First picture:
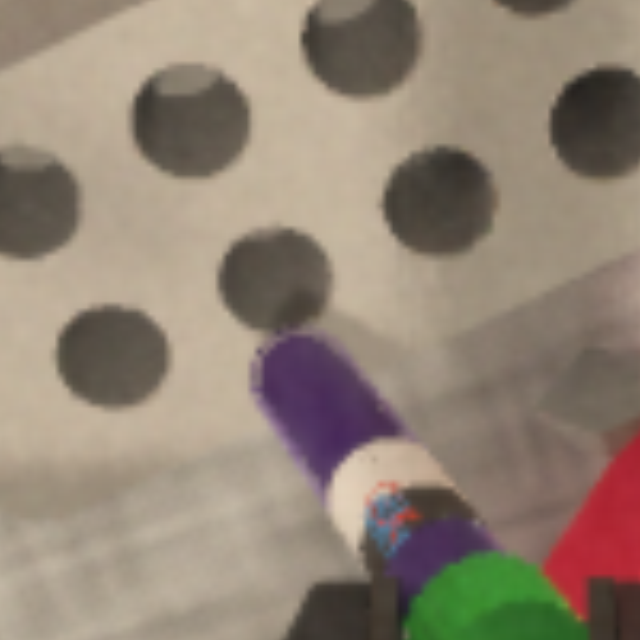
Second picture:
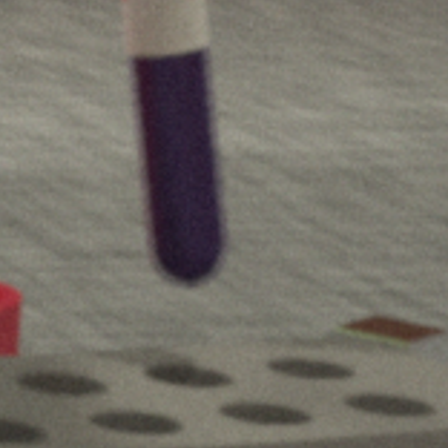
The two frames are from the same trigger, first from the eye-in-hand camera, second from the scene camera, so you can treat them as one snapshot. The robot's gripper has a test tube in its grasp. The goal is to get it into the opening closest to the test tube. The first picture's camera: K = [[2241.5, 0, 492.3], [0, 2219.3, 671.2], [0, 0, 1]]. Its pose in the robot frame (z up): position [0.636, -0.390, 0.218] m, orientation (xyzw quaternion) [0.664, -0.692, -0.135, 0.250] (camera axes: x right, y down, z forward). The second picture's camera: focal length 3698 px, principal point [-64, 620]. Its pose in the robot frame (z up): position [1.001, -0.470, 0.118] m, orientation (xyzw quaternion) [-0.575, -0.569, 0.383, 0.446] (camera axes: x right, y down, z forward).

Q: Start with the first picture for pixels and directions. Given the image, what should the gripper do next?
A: Swing the test tube's tail end 11° to the left, pivoting on its tip. Move the test tube 3.9 mm toward the viewer. Then push it straight in.
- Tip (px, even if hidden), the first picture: [287, 358]
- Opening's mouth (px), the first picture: [275, 281]
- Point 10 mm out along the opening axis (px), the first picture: [283, 319]
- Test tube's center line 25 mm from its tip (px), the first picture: [366, 466]
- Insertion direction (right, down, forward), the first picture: [-0.17, -0.52, 0.84]
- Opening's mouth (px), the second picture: [189, 375]
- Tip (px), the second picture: [192, 286]
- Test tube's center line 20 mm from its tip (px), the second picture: [176, 130]
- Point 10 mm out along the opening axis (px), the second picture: [197, 297]
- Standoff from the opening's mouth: 10.5 mm
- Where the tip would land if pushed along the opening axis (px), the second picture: [184, 367]
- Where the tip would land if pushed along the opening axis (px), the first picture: [278, 317]
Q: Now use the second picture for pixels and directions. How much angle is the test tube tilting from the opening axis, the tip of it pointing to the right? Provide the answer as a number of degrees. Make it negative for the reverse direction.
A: 11
